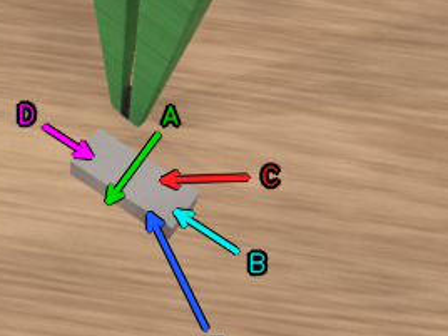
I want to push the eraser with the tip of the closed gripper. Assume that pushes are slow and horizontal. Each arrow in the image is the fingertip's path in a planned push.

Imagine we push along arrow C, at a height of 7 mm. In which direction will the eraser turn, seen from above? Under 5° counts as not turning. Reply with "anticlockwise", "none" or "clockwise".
clockwise
